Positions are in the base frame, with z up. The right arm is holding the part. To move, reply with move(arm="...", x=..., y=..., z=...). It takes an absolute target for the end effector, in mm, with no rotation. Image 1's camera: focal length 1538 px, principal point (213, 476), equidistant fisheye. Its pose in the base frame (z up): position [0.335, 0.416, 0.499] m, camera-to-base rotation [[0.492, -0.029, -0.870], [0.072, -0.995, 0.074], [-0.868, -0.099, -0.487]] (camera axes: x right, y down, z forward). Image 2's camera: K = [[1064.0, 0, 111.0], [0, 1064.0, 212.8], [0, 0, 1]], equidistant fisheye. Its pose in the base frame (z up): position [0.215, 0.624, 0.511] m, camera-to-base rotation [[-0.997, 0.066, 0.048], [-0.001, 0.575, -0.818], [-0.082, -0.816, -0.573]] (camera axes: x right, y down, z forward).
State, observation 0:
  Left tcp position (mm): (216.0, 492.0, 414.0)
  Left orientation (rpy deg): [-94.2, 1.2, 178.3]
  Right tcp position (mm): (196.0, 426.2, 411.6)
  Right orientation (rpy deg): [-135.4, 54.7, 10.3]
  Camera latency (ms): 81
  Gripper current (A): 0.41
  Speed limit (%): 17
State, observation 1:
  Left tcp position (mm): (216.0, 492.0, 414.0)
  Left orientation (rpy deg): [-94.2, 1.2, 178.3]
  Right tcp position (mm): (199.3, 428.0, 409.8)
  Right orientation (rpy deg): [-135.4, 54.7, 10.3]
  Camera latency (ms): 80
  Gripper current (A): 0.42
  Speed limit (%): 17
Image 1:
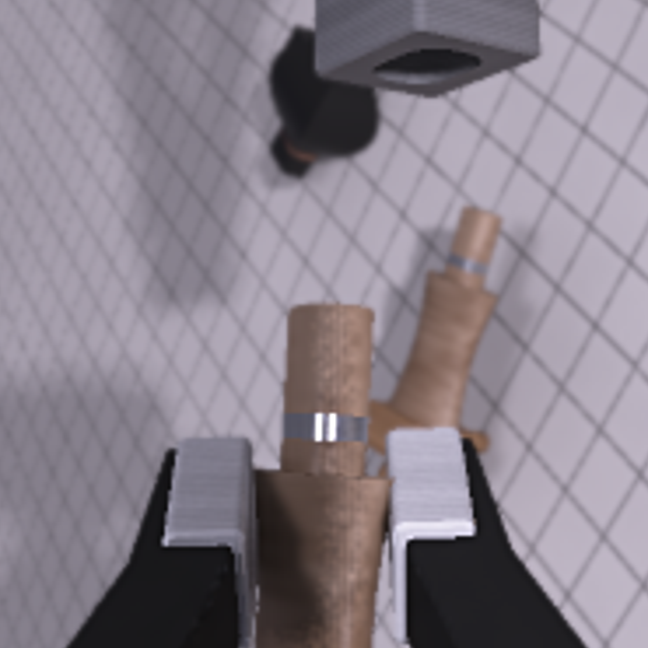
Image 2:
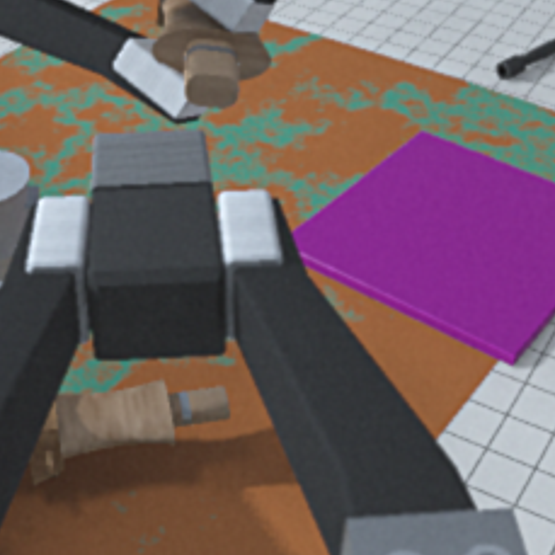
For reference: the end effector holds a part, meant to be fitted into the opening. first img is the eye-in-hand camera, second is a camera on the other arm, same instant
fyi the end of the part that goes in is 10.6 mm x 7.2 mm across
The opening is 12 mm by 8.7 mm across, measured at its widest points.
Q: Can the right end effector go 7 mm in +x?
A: move(arm="right", x=206.3, y=428.0, z=409.8)
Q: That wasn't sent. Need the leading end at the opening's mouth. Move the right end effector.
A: move(arm="right", x=211.7, y=451.8, z=408.1)
